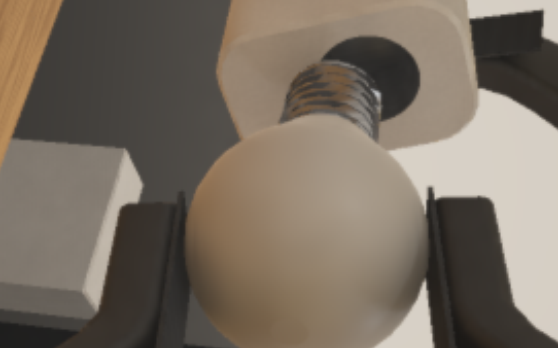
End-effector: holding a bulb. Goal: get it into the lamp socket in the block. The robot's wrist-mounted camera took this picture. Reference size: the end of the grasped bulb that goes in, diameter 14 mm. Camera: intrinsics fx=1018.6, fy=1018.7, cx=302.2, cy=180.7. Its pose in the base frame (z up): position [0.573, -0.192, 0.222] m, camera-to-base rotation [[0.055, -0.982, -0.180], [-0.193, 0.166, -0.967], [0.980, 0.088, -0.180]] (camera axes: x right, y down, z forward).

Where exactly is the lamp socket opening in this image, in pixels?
(367, 80)
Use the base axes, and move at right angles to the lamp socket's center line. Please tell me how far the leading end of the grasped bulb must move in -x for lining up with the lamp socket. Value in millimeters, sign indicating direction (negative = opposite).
-1.3
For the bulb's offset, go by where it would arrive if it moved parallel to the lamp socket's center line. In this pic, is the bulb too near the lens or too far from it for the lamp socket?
Too far
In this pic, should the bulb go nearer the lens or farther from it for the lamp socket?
Nearer
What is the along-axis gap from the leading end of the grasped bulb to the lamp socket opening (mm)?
3.1 mm
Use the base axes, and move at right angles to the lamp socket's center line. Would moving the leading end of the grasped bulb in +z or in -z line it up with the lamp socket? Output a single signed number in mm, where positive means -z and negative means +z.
-4.7
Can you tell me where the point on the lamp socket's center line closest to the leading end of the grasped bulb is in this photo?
(367, 92)
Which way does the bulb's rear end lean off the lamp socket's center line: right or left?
Left
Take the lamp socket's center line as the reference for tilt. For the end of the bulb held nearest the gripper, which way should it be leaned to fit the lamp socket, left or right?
right
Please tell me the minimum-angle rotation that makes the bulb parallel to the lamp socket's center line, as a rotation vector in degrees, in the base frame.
[4, 2, 2]
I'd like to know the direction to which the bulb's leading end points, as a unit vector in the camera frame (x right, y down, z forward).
[0.13, -0.61, 0.78]
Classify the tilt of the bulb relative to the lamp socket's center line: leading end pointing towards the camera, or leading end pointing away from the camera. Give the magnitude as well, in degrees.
Away, 1°
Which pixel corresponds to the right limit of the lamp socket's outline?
(420, 82)
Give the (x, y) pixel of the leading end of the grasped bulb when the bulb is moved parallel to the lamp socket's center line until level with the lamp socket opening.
(335, 87)
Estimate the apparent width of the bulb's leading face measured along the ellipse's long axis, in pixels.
94 px
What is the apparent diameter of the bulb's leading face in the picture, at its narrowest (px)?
78 px
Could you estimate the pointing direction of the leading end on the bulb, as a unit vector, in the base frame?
[0.47, -0.88, -0.07]
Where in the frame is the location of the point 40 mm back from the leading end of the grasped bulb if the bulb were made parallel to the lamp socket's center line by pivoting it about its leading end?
(321, 303)
